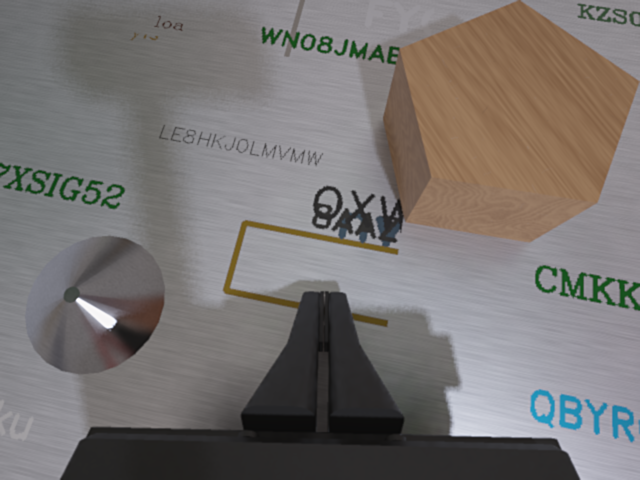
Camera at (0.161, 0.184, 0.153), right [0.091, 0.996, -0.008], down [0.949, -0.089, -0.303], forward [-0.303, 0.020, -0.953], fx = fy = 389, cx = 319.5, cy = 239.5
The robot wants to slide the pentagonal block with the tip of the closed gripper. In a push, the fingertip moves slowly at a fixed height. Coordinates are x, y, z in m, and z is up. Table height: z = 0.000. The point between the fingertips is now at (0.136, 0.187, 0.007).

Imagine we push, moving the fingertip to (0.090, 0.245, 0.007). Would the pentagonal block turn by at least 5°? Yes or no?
No

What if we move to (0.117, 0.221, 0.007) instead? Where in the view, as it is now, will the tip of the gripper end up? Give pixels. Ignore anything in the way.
(406, 239)

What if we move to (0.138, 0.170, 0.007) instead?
(281, 303)

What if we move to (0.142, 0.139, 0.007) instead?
(198, 323)
